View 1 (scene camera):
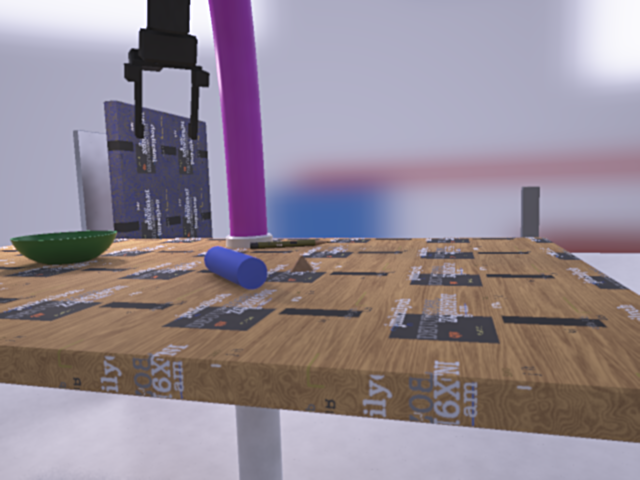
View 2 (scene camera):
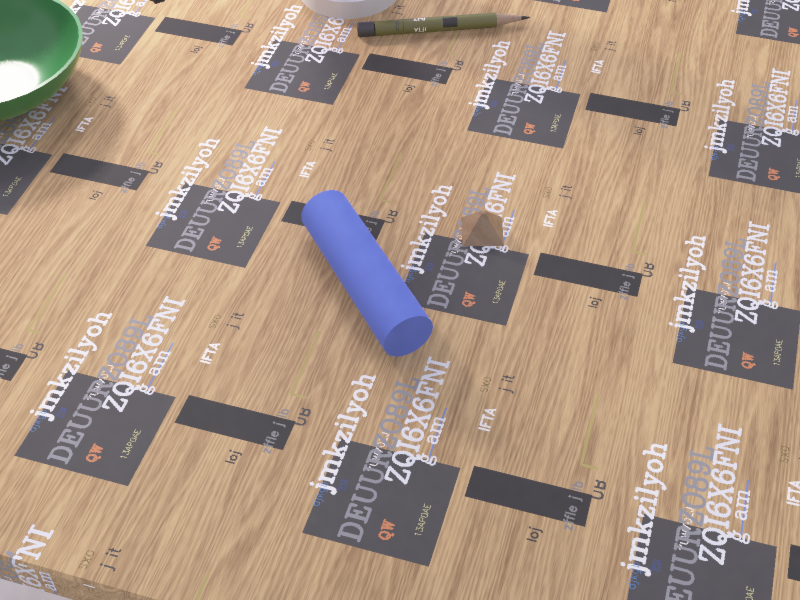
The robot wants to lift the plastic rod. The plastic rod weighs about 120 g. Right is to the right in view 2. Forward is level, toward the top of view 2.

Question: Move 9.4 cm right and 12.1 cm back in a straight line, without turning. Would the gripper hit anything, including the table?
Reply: No.
